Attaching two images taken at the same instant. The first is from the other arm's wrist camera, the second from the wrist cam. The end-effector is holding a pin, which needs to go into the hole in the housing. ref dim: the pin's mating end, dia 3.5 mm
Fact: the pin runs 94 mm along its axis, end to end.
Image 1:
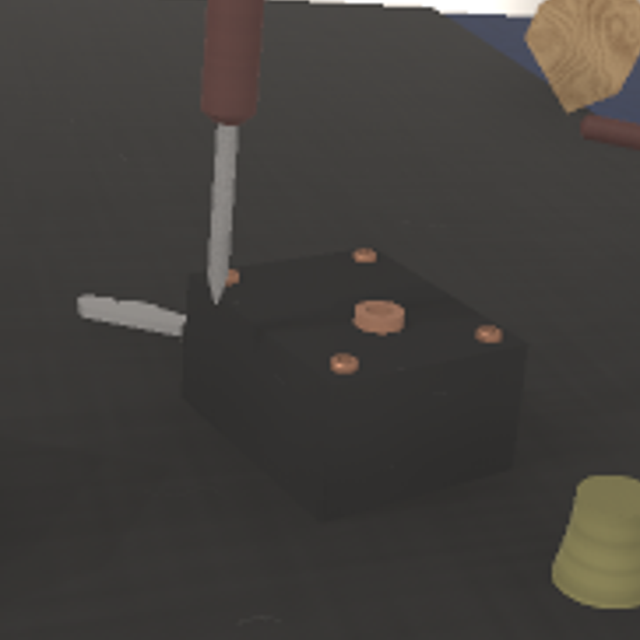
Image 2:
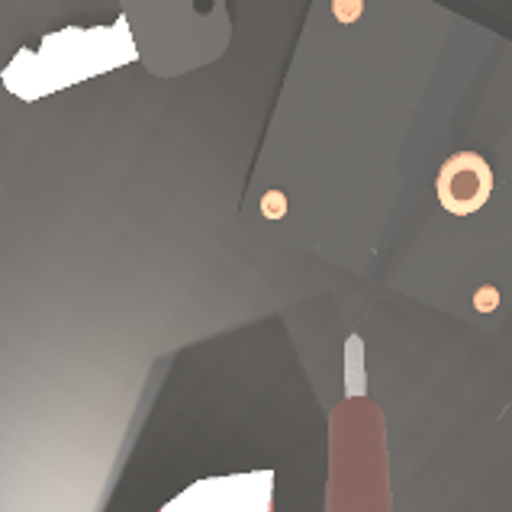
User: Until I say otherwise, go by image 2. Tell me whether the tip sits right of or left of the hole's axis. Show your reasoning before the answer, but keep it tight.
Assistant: Tip at [353, 334], hole at [464, 185]
Gap along the axis ≈ 3.4 mm
Pushed straight in, it lands at [353, 327]
Its miss has a component of 130.4 px left
Scale that way ≈ 5.49 px/mm
Offset = 130.4 / 5.49 = 23.8 mm
=> Left
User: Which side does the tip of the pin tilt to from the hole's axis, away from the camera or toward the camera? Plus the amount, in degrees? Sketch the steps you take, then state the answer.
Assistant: If it were straight, the pin would be seen about 22° from end-on
It's seen about 22° from end-on
Its tail end leans 22 - 22 = 0°
=> 0 deg
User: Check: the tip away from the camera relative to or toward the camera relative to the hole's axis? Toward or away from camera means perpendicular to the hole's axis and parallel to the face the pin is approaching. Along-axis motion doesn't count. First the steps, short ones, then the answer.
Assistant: Image 2: tip at [353, 334], hole at [464, 185]
Image 1: tip at [216, 303], hole at [380, 310]
Let g be the gap along the axis, d the offset away from image 2's camera, and s the offset to the right in image 2
s ≈ -23.8 mm
In image 2 it looks 15.6 mm out along the axis: 0.29 g + 0.94 d + 0.19 s = 15.6
In image 1 it looks -1.2 mm out along the axis: 0.92 g - 0.37 d - 0.13 s = -1.2
Solving: g = 3.5 mm, d = 20.3 mm
=> Away
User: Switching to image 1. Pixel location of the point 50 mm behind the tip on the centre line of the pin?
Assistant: [233, 33]
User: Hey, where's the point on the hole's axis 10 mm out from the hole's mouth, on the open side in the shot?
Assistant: [384, 261]
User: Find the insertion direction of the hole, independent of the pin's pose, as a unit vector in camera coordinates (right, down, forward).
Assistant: [-0.13, 0.95, 0.28]
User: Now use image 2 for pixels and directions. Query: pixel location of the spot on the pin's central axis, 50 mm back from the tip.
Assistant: [357, 463]
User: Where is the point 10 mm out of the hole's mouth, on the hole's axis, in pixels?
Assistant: [470, 203]
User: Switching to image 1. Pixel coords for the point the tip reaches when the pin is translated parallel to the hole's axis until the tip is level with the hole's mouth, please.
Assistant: [215, 320]
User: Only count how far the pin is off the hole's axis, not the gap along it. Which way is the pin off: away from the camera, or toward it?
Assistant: toward
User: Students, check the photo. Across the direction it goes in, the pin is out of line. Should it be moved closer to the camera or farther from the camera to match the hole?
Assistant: Farther
